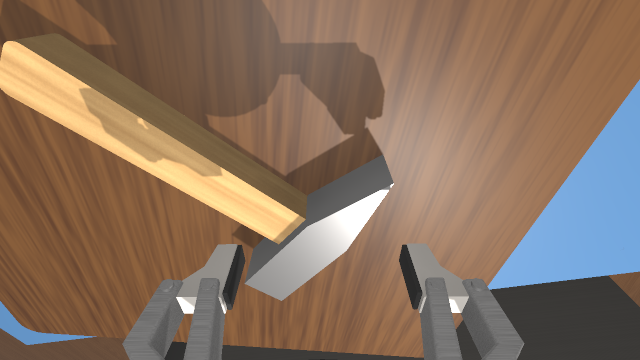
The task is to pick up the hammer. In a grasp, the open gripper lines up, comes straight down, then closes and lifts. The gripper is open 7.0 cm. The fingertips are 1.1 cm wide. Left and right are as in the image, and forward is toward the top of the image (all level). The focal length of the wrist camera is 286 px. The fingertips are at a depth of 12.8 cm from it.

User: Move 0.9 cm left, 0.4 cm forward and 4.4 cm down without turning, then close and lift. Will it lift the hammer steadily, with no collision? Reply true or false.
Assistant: false

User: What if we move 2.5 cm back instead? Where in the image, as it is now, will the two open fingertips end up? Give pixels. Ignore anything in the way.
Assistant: (251, 286) and (392, 286)

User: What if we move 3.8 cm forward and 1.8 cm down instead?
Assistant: (240, 159) and (404, 158)

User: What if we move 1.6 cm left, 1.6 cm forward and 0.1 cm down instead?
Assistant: (201, 223) and (367, 223)

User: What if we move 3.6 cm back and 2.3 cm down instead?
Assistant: (262, 263) and (381, 263)

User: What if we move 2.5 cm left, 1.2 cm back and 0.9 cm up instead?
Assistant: (186, 286) and (343, 286)

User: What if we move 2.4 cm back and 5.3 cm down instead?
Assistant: (267, 215) and (375, 214)
